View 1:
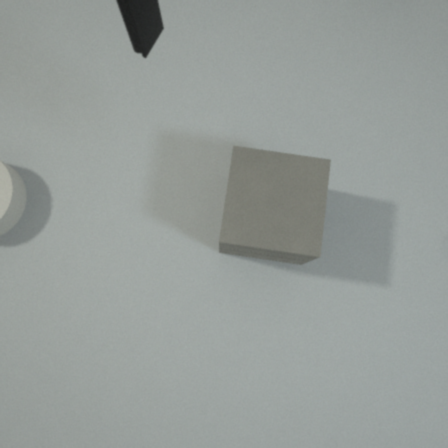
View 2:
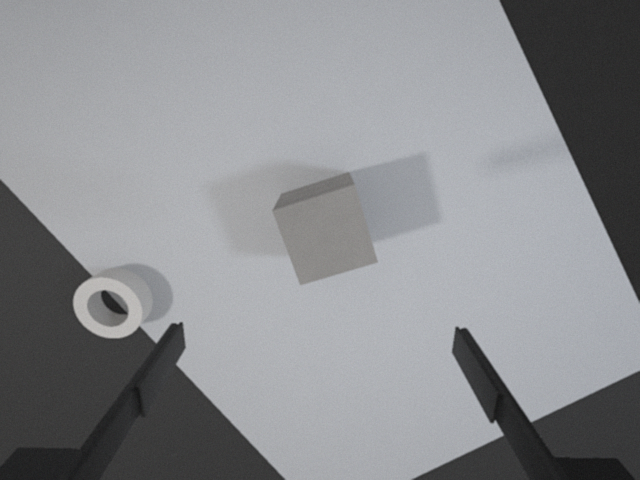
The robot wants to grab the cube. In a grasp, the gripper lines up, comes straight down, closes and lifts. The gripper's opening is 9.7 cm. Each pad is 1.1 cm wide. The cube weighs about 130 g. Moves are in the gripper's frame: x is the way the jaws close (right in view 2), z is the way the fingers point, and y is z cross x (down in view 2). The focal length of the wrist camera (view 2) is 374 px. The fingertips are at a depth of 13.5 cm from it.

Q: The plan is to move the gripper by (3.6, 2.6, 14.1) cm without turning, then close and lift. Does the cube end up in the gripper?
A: No

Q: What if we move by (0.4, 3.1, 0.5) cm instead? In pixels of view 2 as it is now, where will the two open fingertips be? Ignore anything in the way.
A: (206, 396) and (449, 400)

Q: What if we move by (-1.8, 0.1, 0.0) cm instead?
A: (135, 335) and (403, 339)

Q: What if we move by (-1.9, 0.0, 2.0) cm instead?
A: (154, 307) and (390, 311)

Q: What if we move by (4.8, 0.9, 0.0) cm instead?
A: (316, 358) and (579, 362)
